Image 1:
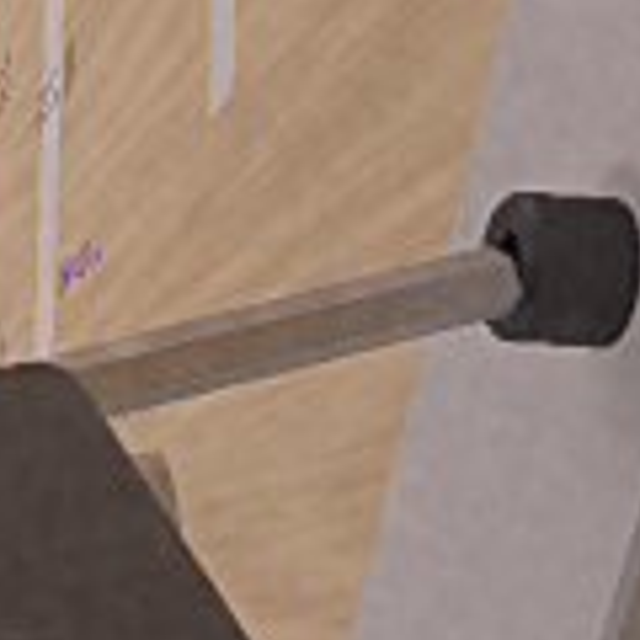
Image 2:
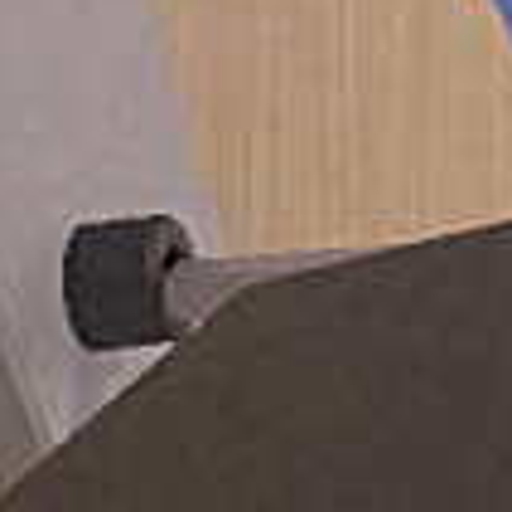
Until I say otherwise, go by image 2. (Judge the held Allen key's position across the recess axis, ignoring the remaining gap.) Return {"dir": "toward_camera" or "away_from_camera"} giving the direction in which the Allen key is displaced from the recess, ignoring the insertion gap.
{"dir": "toward_camera"}

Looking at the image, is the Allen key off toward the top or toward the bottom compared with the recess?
It's off toward the bottom of the image.

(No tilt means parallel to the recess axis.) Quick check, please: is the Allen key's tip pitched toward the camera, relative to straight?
No
